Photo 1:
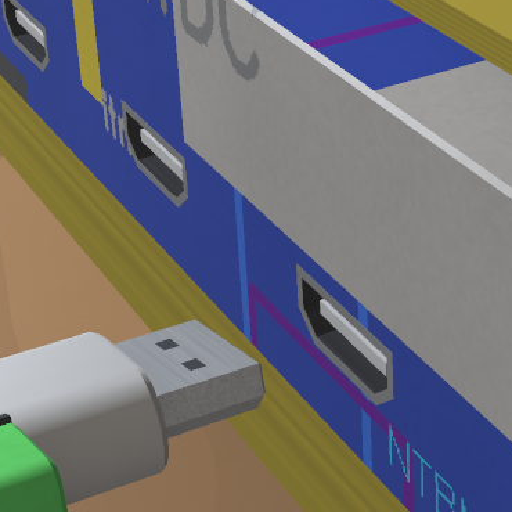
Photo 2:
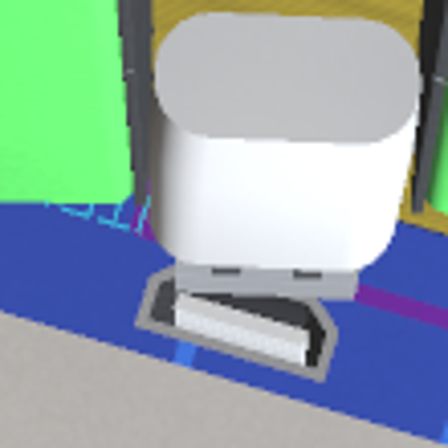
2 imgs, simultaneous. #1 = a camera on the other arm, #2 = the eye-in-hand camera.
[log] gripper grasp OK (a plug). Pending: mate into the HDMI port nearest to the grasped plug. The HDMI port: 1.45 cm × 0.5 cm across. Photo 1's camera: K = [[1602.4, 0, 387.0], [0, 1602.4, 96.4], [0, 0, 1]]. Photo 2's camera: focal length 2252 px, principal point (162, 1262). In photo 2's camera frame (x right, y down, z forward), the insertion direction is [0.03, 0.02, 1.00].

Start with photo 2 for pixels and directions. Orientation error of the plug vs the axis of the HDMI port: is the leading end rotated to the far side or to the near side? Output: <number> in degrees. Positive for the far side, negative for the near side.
+1
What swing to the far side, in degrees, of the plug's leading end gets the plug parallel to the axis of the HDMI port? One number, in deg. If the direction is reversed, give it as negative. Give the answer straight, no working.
-1
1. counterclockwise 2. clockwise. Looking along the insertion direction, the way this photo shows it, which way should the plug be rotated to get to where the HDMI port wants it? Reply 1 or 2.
2
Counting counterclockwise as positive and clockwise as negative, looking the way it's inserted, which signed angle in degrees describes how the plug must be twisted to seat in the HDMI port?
-15°
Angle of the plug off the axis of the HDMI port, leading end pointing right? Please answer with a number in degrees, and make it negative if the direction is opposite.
-2
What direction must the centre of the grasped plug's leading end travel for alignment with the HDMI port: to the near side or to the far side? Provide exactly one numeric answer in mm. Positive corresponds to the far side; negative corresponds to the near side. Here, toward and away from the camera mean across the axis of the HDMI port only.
+0.5
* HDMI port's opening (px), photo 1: (343, 340)
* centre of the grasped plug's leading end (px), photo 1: (232, 364)
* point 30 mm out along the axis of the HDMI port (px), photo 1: (1, 461)
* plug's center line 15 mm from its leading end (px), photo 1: (58, 420)
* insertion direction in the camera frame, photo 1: [0.86, -0.24, 0.46]
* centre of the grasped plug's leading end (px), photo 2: (265, 268)
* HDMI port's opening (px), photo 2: (241, 315)
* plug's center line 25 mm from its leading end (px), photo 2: (285, 100)
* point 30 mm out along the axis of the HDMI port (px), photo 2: (244, 123)
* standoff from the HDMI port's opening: 9.5 mm
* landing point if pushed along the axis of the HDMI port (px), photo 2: (263, 321)
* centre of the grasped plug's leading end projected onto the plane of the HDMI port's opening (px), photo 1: (332, 329)
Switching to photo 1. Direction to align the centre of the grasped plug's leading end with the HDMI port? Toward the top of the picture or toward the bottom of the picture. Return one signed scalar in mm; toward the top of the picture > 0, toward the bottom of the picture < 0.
-1.2
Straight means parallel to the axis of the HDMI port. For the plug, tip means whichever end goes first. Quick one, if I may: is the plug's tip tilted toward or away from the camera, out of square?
Toward
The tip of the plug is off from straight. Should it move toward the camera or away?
away
